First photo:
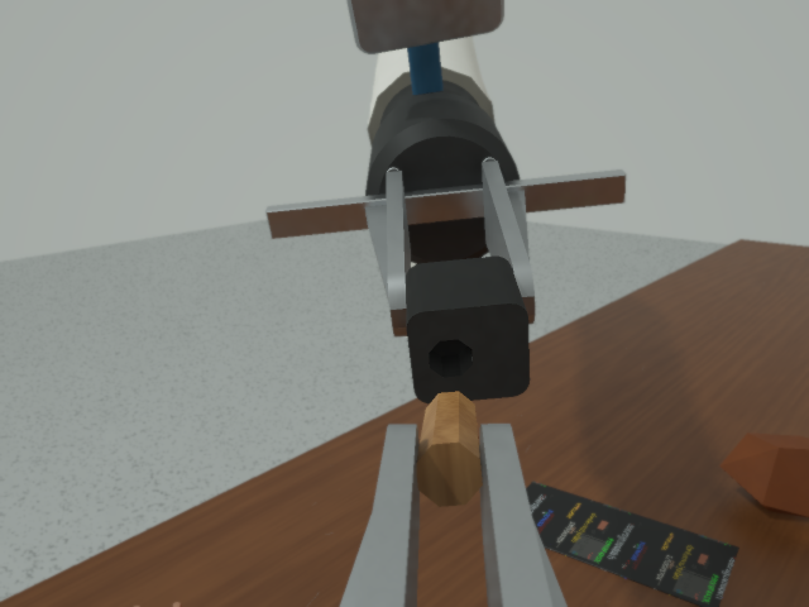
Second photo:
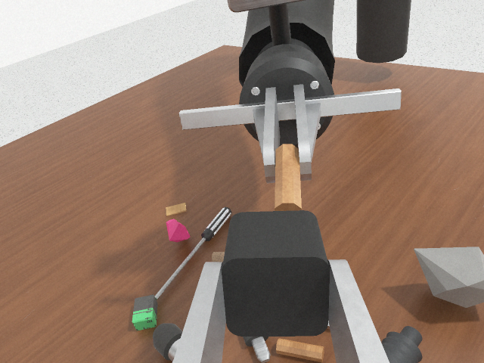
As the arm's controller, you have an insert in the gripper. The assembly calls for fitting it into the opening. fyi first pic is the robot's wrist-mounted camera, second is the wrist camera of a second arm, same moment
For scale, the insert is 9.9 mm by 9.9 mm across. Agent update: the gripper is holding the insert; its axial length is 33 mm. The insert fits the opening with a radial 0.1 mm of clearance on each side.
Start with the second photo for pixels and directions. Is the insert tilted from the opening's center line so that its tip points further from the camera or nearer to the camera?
Further
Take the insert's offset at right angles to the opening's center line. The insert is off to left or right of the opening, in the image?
Right
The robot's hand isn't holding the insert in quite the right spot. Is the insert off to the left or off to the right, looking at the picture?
It's off to the right.
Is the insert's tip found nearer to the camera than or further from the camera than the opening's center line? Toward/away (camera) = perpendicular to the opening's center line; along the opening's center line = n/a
Nearer
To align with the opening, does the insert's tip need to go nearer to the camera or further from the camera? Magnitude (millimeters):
0.9 mm further
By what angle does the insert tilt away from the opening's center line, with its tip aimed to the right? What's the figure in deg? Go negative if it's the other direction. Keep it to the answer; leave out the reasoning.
-4
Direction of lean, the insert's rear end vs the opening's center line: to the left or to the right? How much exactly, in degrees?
4° right
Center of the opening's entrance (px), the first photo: (450, 358)
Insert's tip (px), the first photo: (451, 416)
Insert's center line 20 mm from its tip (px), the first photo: (450, 447)
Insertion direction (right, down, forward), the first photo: [-0.01, -0.47, 0.88]
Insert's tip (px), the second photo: (288, 211)
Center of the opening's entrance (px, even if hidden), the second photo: (287, 247)
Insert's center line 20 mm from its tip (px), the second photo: (287, 174)
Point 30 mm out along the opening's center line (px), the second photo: (283, 205)
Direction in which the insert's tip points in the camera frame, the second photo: [-0.07, 0.71, -0.70]
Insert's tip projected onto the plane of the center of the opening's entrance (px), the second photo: (291, 244)
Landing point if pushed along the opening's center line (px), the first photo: (444, 355)
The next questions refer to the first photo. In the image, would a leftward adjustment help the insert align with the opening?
No
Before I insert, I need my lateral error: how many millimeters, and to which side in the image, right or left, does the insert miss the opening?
1.3 mm, left
